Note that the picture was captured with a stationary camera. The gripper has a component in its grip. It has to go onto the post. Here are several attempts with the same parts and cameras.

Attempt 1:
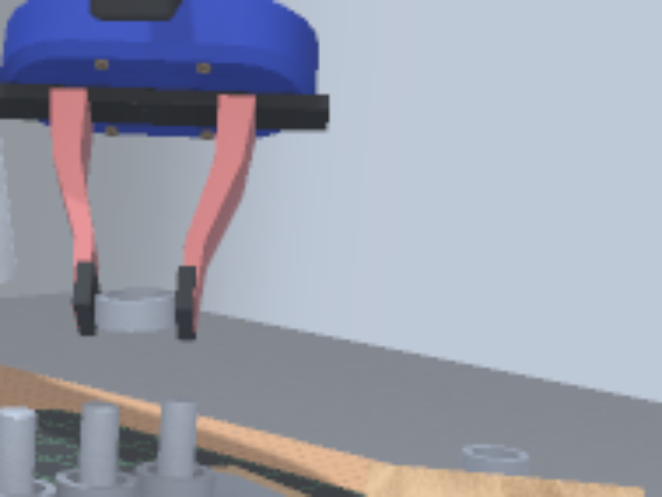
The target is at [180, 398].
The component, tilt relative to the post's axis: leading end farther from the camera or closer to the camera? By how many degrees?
1.1° farther

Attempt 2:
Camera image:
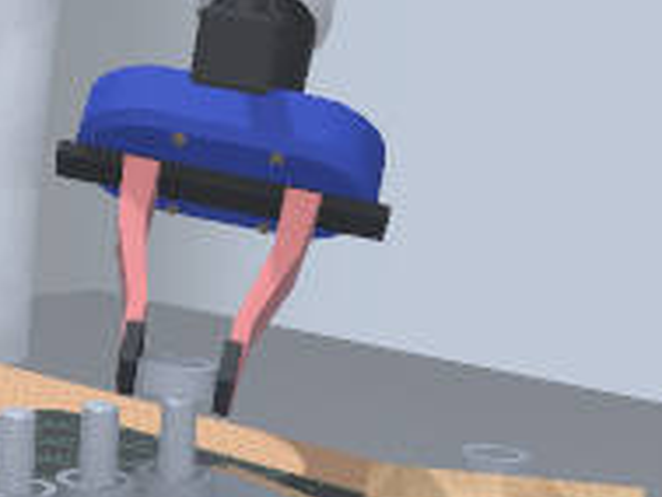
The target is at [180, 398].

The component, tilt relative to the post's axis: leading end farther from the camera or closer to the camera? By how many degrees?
1.3° closer

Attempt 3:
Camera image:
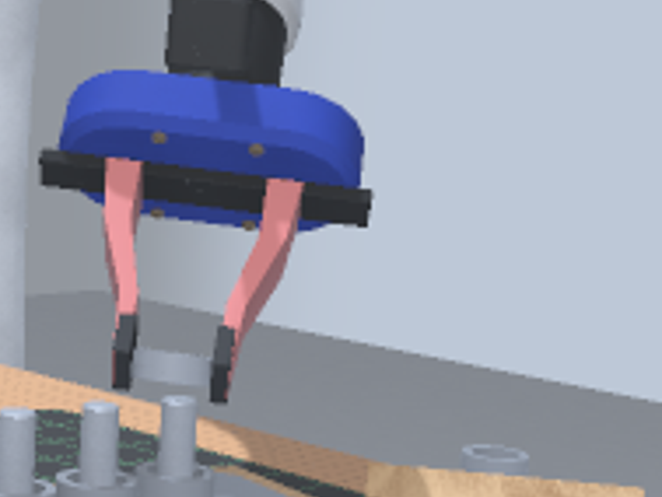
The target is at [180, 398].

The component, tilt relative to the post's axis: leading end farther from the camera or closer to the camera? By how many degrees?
9.1° closer

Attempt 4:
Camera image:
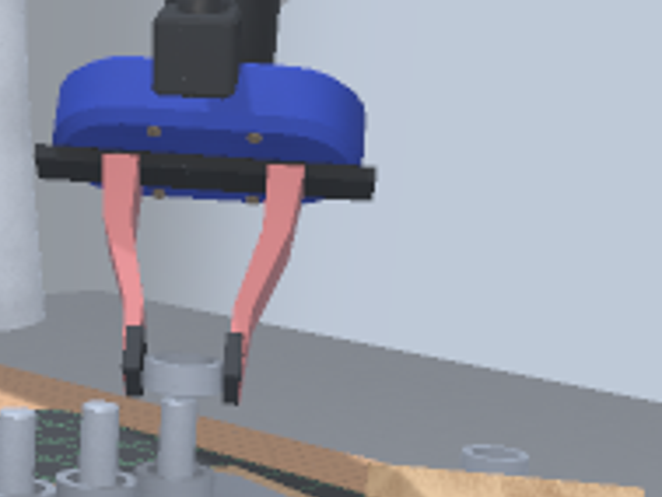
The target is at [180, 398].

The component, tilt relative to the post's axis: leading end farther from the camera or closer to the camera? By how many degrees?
0.0°

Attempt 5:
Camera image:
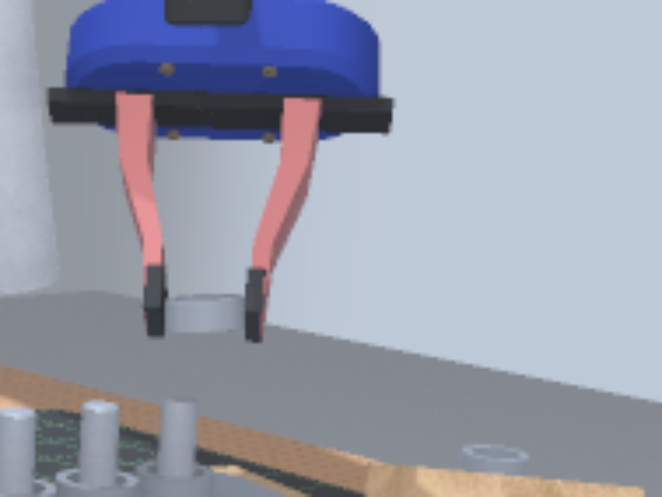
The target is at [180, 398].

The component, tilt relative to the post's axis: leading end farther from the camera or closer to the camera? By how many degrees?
2.3° closer

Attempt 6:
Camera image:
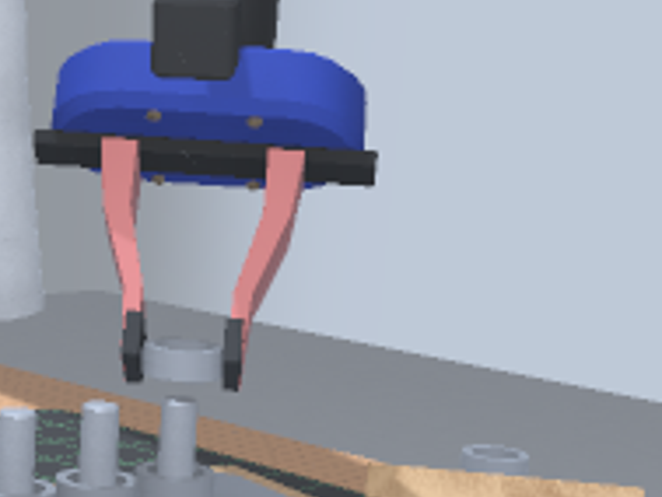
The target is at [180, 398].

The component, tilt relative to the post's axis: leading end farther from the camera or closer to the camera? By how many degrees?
0.0°

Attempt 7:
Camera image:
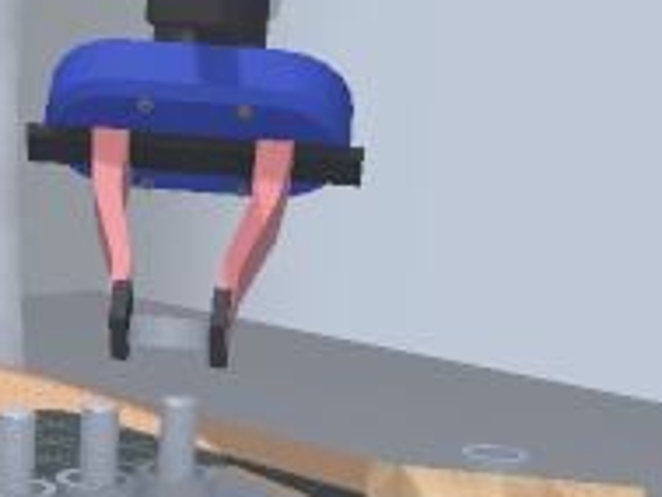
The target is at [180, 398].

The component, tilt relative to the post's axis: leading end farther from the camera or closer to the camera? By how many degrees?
10.1° closer

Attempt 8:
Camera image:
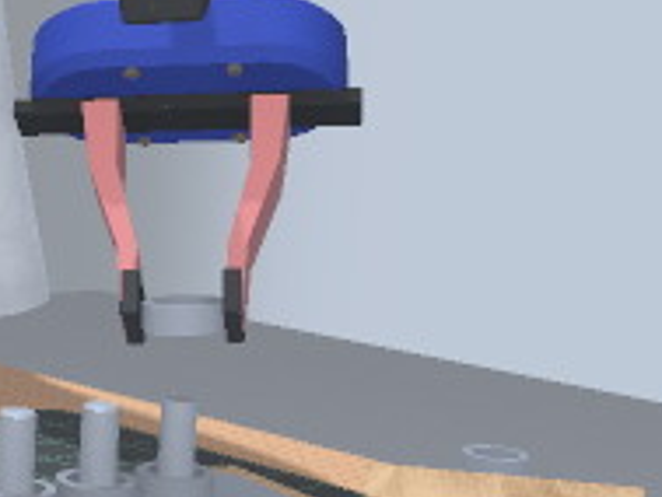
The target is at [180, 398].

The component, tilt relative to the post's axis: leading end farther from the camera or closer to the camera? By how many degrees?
0.5° closer
